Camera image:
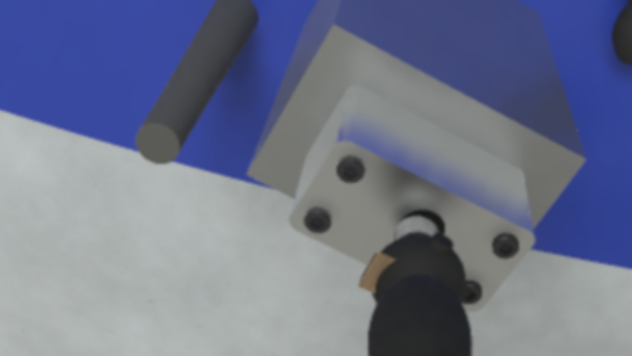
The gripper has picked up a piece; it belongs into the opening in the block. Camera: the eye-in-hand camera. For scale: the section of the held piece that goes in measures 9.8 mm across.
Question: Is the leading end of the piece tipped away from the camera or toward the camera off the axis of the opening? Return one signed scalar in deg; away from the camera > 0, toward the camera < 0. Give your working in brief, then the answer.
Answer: Leading end at (416, 235)
30 mm back along its center line: (418, 315)
If it were straight, that would be at (412, 325)
The difference has a component of 9.1 px toward the camera
At about 4.06 px/mm, that's 9.1 / 4.06 = 2.2 mm
Its rear end leans asin(2.2 / 30) = 4° that way, so its leading end points away from the camera
Answer: 4

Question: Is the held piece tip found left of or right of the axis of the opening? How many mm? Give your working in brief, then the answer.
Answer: Leading end at (416, 235), opening at (422, 228)
Gap along the axis ≈ 2.9 mm
Pushed straight in, it lands at (416, 228)
Its miss has a component of 6.4 px left
Scale that way ≈ 4.61 px/mm
Offset = 6.4 / 4.61 = 1.4 mm
Answer: Left, 1.4 mm

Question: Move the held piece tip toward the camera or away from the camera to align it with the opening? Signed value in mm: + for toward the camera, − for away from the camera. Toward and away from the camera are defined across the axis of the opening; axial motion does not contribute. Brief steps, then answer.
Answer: Leading end at (416, 235), opening at (422, 228)
Gap along the axis ≈ 2.9 mm
Pushed straight in, it lands at (416, 228)
Its miss has a component of 0.3 px toward the camera
Scale that way ≈ 3.78 px/mm
Offset = 0.3 / 3.78 = 0.1 mm
Answer: -0.1
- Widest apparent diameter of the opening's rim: 46 px
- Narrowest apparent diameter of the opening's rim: 37 px
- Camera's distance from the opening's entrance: 19.2 cm
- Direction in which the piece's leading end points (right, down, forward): [0.00, -0.25, 0.97]
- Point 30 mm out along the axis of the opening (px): (420, 315)
